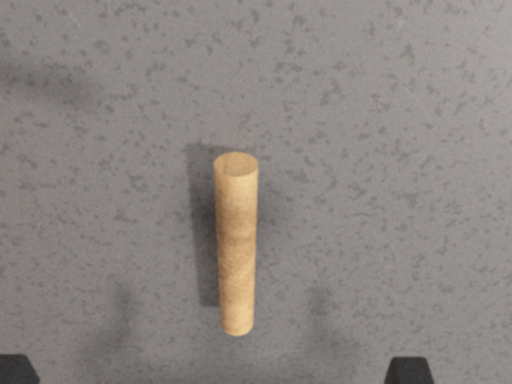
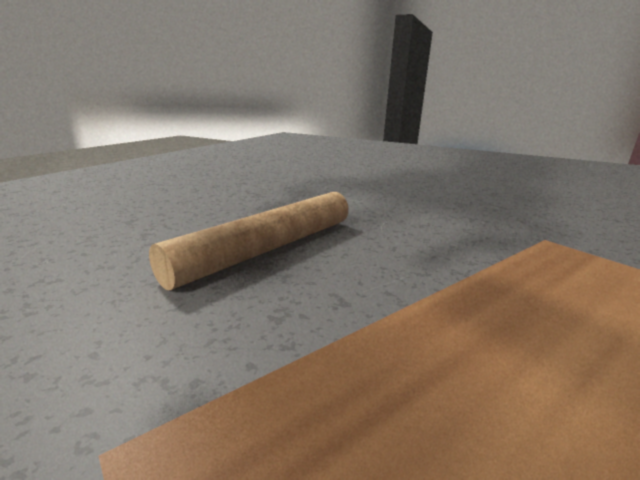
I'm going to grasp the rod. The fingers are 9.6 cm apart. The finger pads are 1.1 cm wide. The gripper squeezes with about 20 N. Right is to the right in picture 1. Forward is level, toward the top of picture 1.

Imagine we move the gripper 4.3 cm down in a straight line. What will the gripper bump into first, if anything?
Nothing
